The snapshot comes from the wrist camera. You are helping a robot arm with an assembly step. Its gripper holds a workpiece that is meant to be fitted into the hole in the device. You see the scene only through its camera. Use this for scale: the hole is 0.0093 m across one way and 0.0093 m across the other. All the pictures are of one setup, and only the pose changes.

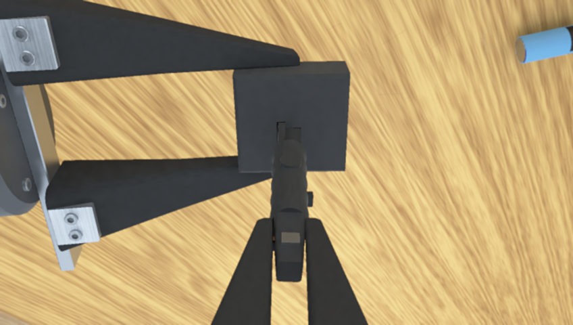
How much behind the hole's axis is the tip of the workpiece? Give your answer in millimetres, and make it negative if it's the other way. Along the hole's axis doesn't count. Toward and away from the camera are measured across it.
-2
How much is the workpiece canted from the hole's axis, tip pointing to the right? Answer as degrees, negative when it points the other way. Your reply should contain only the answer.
1
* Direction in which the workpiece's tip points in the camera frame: [0.00, -0.65, 0.76]

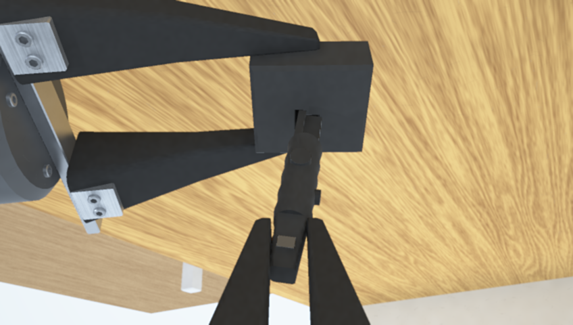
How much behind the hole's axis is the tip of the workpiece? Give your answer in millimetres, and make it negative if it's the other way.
-3
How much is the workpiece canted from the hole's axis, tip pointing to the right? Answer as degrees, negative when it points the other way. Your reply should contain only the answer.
9
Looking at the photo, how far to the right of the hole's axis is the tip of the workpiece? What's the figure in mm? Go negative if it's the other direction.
1
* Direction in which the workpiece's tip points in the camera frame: [0.16, -0.74, 0.65]

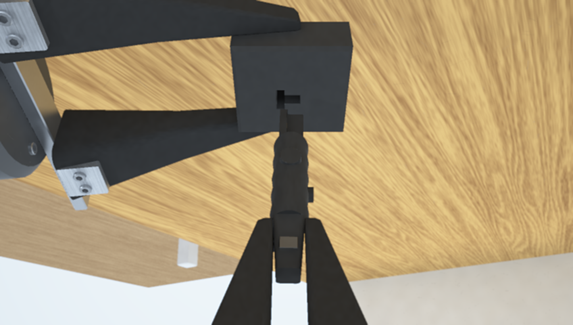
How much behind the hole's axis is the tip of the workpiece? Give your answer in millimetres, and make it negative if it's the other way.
0
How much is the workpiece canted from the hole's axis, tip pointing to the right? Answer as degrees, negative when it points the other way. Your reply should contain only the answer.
1
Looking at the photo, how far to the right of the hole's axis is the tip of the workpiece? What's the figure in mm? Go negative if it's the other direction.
1
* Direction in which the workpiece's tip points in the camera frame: [0.02, -0.75, 0.66]
